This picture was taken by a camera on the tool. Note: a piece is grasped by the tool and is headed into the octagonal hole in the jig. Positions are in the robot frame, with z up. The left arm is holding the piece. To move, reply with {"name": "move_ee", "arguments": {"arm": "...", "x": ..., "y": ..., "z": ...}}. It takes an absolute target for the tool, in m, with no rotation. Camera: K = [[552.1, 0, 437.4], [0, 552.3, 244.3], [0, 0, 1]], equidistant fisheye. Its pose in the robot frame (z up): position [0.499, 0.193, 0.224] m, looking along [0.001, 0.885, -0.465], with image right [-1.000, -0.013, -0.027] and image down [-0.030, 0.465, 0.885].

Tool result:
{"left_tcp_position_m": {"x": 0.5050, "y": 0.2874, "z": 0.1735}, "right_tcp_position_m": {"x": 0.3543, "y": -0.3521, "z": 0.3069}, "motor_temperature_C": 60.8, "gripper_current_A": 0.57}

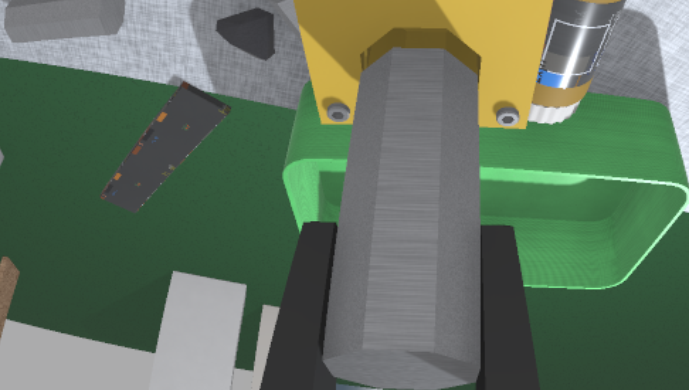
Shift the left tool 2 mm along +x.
{"name": "move_ee", "arguments": {"arm": "left", "x": 0.5070, "y": 0.2874, "z": 0.1735}}
